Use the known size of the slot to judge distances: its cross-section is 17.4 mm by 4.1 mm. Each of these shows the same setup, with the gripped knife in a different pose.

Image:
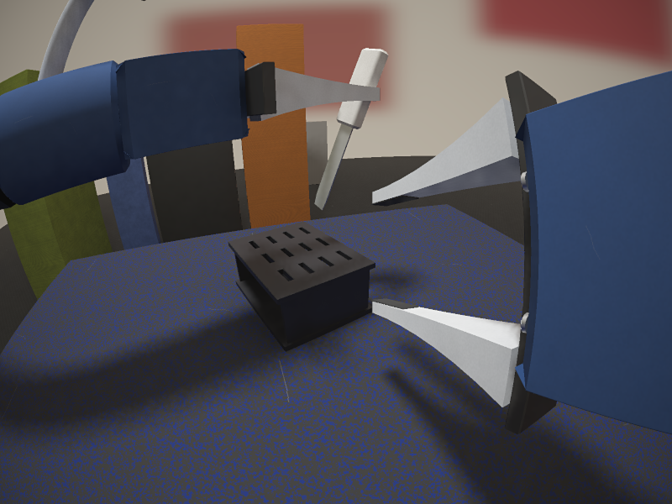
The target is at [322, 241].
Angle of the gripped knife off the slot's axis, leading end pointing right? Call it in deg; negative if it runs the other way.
-20
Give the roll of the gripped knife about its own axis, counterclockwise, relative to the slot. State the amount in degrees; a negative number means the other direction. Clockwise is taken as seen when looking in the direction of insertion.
0
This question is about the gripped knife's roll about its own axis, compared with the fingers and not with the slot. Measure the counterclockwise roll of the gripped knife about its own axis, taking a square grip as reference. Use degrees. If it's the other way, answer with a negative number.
2
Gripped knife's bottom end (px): [318, 206]

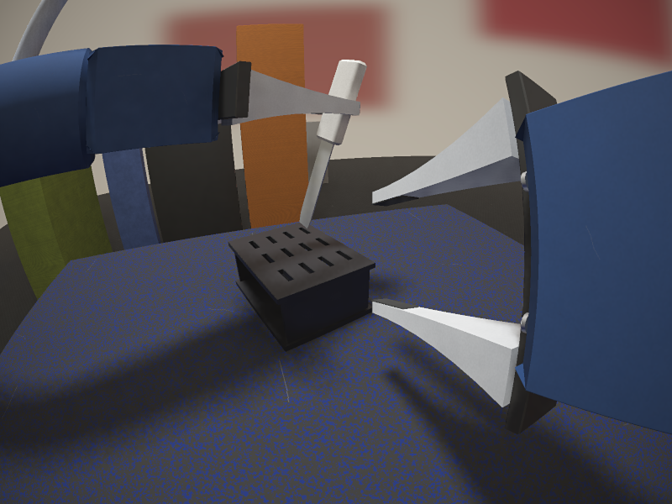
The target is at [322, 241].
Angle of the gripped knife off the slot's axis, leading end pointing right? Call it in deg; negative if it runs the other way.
-18
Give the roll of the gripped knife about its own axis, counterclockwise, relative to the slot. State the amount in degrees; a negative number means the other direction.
3
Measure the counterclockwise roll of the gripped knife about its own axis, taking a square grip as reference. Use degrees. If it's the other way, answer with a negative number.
1
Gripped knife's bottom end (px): [303, 225]

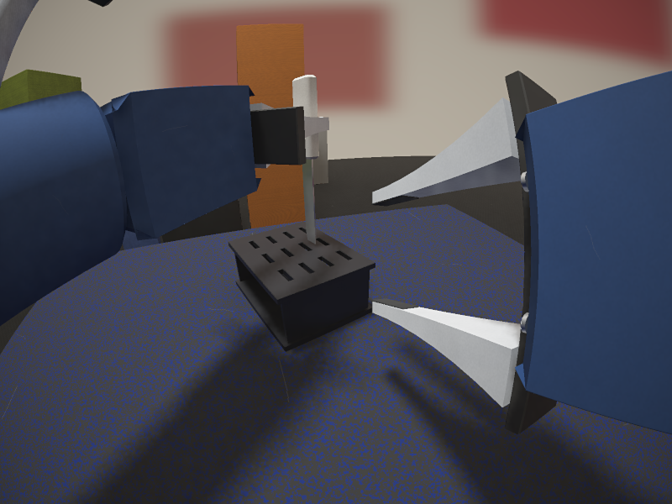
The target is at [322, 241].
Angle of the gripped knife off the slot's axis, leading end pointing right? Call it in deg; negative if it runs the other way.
0
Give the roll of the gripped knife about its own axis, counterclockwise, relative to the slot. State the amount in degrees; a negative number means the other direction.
0
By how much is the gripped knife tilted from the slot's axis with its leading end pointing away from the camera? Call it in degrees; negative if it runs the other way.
-3
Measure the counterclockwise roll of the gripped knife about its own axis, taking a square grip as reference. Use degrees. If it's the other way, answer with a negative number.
-30
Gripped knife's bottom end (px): [311, 241]
